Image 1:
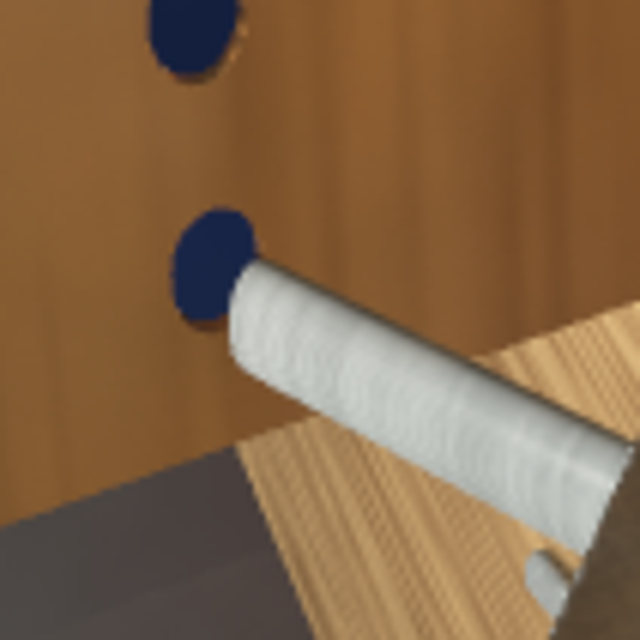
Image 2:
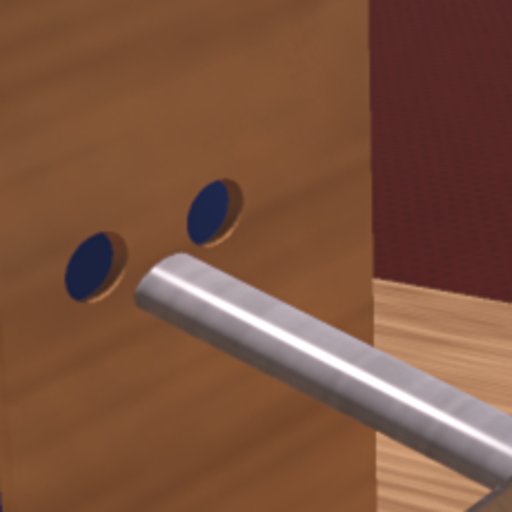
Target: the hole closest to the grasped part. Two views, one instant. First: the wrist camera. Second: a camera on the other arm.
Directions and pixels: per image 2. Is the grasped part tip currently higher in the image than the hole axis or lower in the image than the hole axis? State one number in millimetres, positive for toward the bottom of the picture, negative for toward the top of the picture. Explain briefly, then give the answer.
Tip at (159, 279), hole at (96, 267)
Gap along the axis ≈ 6.9 mm
Pushed straight in, it lands at (98, 274)
Its miss has a component of 7.0 px toward the bottom of the picture
Scale that way ≈ 10.72 px/mm
Offset = 7.0 / 10.72 = 0.7 mm
Answer: 0.7

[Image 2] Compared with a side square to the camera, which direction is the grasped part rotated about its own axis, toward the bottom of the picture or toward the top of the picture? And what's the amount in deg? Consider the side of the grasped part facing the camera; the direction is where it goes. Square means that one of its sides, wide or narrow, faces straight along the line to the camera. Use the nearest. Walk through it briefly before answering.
Across its tip, its midline runs from (153, 303) to (166, 255)
Square to the camera, that would run from (146, 304) to (173, 255)
So it's rolled about 30° toward the bottom of the picture
Answer: down, 30 degrees

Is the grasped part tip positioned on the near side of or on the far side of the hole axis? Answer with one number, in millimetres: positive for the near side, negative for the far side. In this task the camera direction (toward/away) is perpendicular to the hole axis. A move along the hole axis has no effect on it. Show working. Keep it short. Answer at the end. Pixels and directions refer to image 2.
Image 2: tip at (159, 279), hole at (96, 267)
Image 1: tip at (257, 315), hole at (217, 271)
Let g be the gap along the axis, d the offset away from image 2's camera, and s the offset downward in image 2
s ≈ 0.7 mm
In image 2 it looks 5.9 mm out along the axis: 0.82 g + 0.57 d = 5.9
In image 1 it looks 4.1 mm out along the axis: 0.58 g - 0.64 d + 0.5 s = 4.1
Solving: g = 6.9 mm, d = 0.4 mm
Answer: -0.4

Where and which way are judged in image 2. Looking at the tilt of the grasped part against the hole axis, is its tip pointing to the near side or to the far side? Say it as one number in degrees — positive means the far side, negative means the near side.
-9

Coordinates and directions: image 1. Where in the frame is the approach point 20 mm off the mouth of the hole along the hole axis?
(309, 428)

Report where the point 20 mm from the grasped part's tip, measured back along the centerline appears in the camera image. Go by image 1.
(462, 422)

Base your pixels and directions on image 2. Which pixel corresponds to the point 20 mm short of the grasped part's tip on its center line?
(344, 373)

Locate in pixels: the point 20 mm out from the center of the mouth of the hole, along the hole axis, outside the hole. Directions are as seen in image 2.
(282, 283)

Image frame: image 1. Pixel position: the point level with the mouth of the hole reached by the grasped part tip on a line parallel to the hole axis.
(228, 265)
